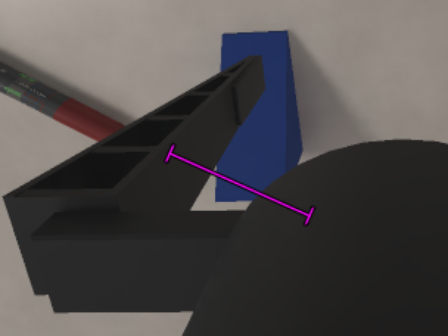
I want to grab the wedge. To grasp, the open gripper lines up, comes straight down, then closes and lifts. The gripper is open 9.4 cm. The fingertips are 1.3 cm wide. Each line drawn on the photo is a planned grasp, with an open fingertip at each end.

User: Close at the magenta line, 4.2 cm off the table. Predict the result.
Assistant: It slips out of the fingers as they lift.
